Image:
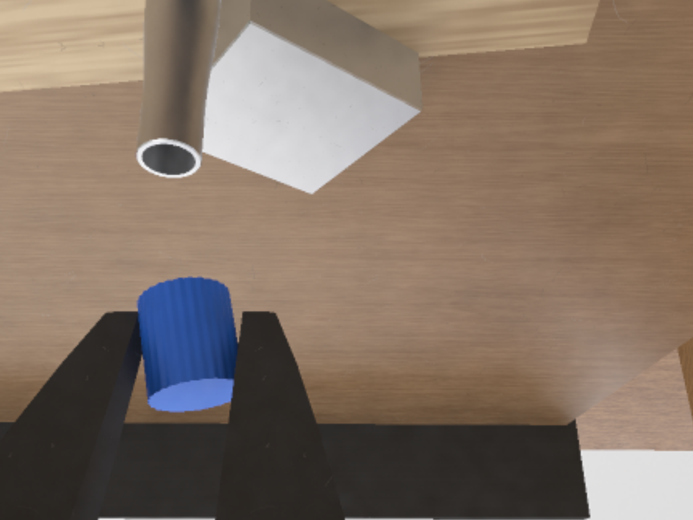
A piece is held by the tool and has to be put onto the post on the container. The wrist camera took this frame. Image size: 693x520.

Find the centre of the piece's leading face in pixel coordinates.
(183, 298)
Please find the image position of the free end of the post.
(168, 160)
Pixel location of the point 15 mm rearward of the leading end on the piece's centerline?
(192, 361)
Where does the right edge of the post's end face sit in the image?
(201, 163)
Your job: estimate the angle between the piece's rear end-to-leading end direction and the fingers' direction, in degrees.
31°
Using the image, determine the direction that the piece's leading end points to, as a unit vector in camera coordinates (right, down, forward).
[-0.19, -0.90, 0.39]
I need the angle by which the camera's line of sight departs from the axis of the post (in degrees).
56°
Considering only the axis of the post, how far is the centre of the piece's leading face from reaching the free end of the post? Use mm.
25 mm
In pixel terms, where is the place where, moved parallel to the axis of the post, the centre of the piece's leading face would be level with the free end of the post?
(191, 200)
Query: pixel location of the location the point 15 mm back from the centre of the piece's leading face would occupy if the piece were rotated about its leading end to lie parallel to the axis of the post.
(178, 363)
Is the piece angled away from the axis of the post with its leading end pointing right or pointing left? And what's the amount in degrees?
Left, 11°
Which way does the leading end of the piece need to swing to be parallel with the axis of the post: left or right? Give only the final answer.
Right
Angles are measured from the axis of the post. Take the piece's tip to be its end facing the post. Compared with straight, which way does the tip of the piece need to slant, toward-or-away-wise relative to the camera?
Toward the camera
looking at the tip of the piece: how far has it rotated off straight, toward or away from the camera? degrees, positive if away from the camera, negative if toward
+3°
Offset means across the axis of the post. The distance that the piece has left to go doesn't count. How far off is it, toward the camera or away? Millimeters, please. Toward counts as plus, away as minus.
-15 mm
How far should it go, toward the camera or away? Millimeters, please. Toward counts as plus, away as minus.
+15 mm
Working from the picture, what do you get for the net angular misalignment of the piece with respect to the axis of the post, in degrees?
11°
